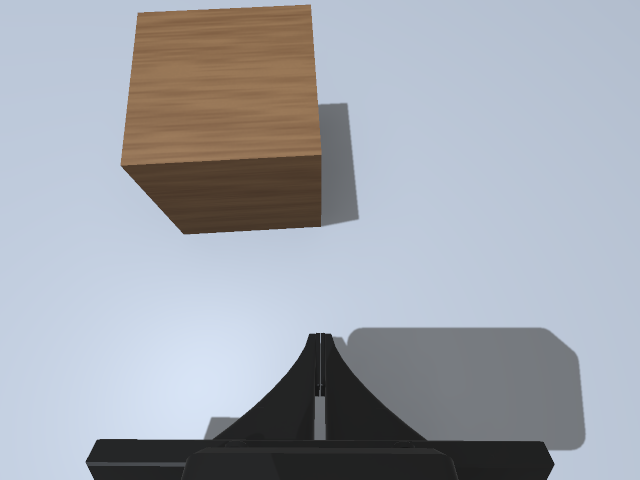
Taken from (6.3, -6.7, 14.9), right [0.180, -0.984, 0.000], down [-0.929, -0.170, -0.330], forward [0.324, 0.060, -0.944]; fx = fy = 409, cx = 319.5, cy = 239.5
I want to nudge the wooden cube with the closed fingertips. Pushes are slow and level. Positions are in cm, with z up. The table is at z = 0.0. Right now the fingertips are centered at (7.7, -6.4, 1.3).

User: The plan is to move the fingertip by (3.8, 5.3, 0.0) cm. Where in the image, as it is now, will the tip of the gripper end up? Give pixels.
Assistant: (194, 205)

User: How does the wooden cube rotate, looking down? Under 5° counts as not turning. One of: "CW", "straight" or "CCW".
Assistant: CW

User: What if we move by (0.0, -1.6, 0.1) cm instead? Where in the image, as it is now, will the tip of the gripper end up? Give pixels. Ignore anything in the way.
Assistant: (369, 347)

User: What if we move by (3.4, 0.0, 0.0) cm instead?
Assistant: (337, 239)

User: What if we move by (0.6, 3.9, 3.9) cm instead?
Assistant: (165, 268)
